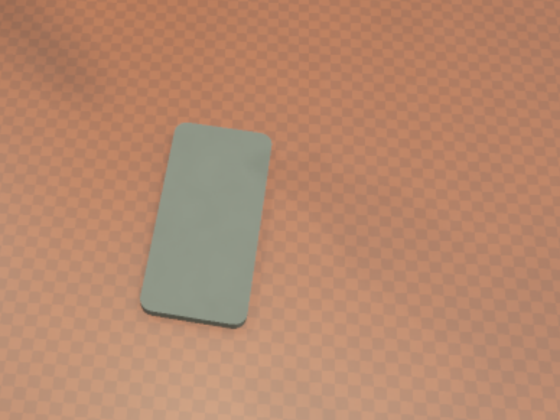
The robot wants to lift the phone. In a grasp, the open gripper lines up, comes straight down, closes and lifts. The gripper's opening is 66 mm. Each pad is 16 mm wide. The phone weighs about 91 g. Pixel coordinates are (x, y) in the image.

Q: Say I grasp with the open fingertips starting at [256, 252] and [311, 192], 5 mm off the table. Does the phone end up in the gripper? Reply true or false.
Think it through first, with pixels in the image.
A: Way in: a finger hits the phone at [247, 243].
Answer: false
